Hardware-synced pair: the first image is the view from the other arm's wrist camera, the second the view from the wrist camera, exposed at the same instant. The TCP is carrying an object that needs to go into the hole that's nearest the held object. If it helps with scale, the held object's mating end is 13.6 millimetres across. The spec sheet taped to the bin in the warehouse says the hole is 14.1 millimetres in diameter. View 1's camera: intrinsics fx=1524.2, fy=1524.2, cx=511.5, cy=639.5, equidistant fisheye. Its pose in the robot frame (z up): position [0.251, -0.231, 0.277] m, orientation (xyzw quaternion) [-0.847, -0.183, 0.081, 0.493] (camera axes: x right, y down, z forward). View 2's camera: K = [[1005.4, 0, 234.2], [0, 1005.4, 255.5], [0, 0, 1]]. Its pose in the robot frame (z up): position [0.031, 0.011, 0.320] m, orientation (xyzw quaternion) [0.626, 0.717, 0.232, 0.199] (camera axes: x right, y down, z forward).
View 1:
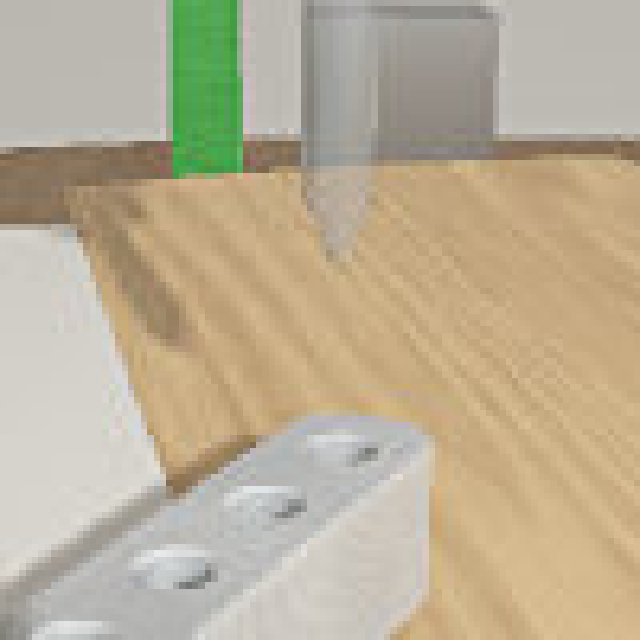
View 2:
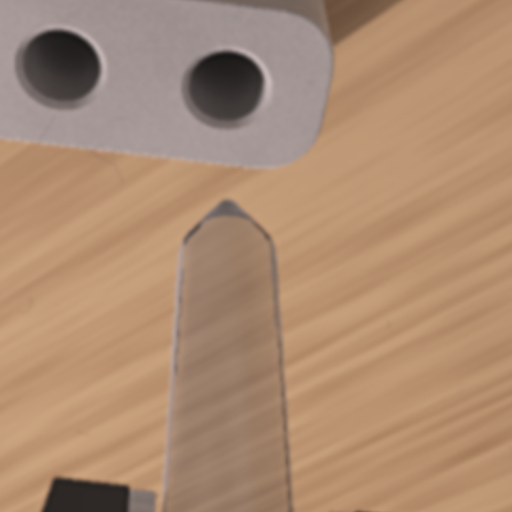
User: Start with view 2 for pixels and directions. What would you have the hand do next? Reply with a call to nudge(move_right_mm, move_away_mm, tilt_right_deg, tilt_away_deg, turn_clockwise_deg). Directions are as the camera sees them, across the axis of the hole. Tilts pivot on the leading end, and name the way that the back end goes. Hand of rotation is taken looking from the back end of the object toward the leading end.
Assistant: nudge(-0.1, 0.1, 0, 0, 0)
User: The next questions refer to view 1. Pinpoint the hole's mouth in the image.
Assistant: (339, 448)
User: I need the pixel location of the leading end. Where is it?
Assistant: (339, 260)
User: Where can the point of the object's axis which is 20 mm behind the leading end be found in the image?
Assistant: (339, 160)
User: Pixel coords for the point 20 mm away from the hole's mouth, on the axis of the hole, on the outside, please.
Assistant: (339, 356)
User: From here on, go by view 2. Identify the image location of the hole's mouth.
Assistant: (227, 89)
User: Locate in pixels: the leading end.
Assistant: (227, 208)
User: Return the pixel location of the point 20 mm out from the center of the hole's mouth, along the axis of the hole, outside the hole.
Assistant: (226, 143)
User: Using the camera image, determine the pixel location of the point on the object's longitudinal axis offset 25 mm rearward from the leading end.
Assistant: (227, 314)
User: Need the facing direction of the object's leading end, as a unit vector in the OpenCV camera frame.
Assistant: [-0.01, -0.58, 0.81]
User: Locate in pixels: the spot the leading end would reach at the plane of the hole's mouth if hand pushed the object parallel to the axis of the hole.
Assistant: (227, 88)
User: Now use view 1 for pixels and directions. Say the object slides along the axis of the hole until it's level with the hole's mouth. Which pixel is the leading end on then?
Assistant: (339, 447)
